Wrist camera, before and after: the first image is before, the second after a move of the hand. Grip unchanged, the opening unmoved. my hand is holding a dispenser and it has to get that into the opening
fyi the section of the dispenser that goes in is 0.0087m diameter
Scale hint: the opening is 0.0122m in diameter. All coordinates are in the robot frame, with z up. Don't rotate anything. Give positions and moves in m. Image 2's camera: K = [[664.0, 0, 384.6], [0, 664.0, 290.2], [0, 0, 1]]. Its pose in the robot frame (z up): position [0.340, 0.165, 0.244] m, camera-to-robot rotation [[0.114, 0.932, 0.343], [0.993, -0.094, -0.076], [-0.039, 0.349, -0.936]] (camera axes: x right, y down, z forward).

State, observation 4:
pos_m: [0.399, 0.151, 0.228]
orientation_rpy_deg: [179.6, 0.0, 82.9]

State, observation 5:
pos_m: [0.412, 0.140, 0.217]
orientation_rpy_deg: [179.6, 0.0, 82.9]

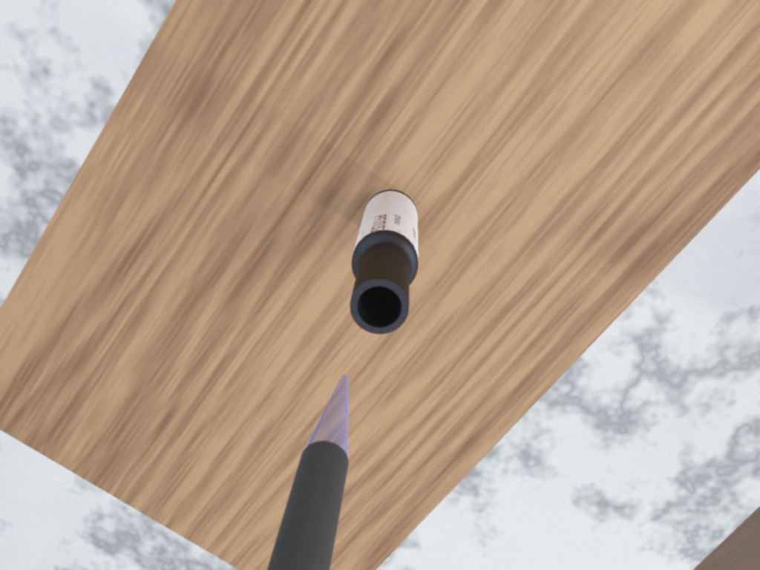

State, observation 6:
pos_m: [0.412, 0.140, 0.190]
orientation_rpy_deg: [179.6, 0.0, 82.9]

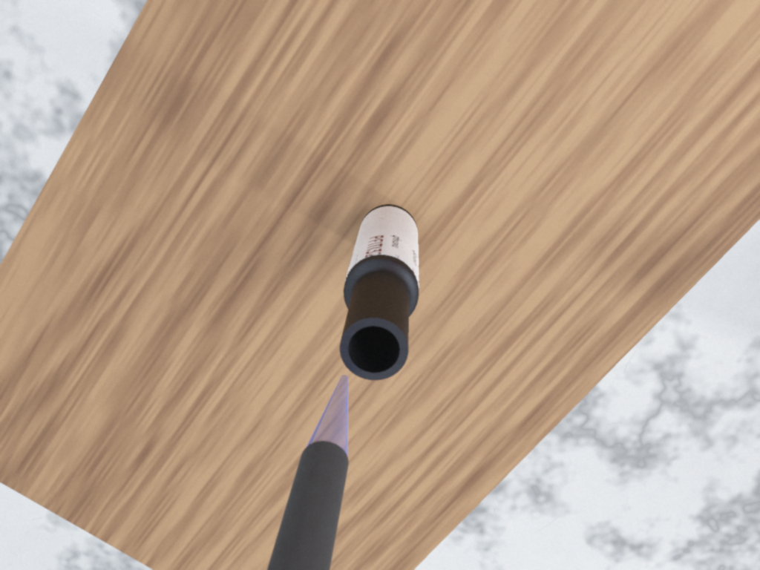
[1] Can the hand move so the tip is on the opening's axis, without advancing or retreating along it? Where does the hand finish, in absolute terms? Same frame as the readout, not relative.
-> [0.405, 0.148, 0.190]
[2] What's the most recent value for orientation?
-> [179.6, 0.0, 82.9]
